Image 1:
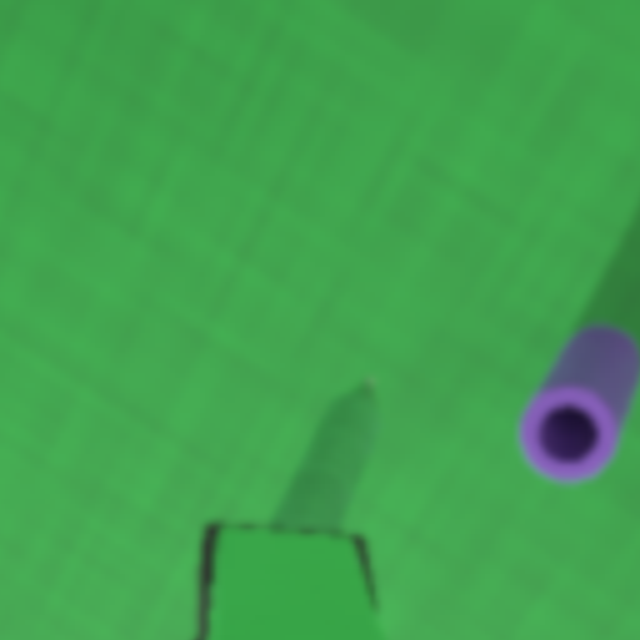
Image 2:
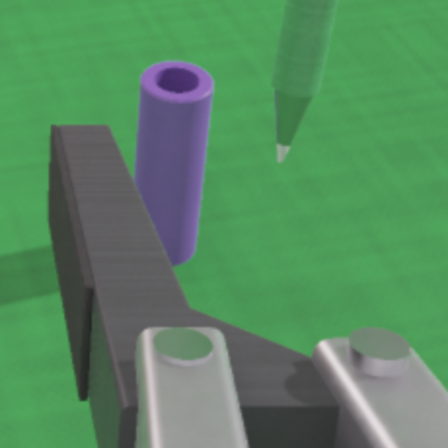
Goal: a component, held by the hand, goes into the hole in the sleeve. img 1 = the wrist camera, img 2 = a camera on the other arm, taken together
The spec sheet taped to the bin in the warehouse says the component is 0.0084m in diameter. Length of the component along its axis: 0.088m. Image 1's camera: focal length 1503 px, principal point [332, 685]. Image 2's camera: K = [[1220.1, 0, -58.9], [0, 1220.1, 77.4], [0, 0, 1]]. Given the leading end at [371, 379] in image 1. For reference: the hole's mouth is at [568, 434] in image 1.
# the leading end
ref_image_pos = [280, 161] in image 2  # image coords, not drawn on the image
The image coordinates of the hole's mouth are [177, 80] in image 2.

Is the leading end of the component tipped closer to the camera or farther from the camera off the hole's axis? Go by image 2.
Closer

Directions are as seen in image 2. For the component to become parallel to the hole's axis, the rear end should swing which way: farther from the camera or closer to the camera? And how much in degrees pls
10° closer

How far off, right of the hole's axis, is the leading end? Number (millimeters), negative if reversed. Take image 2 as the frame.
+21

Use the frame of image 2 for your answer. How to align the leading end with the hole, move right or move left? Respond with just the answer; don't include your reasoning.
Left

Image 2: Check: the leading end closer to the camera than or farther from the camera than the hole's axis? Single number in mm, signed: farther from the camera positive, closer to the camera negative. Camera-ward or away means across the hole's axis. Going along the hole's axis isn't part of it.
-22

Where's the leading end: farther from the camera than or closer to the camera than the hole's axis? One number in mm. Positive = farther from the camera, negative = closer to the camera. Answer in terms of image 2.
-22

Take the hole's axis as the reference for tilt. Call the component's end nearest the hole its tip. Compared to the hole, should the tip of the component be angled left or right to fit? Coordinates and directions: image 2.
Right.
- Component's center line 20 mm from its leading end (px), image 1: [345, 436]
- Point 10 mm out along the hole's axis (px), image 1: [559, 453]
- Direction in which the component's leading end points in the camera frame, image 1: [0.20, -0.56, 0.81]
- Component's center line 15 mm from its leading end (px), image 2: [294, 86]
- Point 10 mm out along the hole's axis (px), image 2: [180, 37]
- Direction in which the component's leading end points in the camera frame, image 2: [-0.05, 0.90, 0.43]
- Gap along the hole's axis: 0 mm
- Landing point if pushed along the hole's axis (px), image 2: [279, 162]
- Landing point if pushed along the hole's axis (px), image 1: [372, 378]

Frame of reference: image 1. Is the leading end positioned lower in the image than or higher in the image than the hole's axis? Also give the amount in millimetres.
6 mm higher

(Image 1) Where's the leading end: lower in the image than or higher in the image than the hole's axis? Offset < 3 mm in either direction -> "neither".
Higher
